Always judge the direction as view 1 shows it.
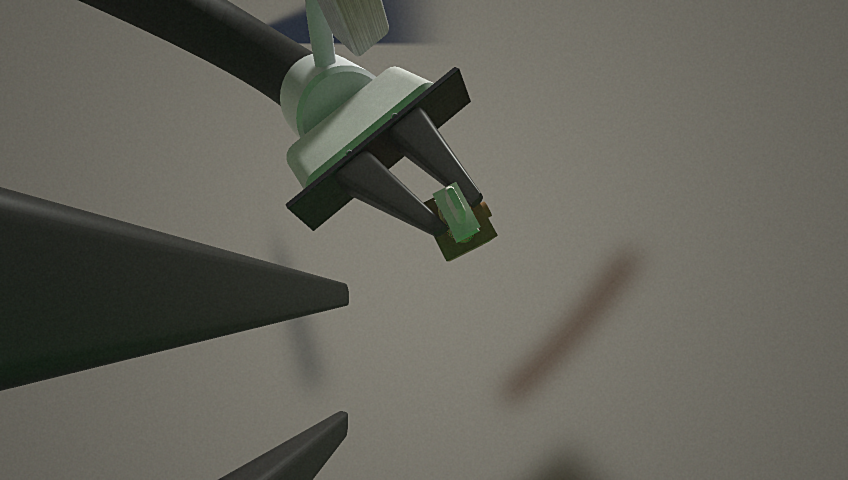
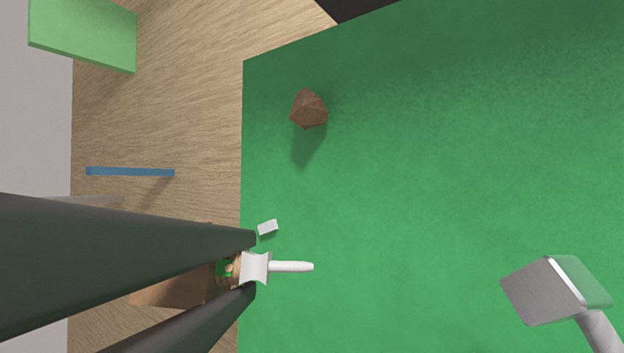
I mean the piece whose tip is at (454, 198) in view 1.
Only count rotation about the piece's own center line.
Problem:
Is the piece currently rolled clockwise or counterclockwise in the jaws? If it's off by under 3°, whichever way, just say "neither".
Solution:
clockwise
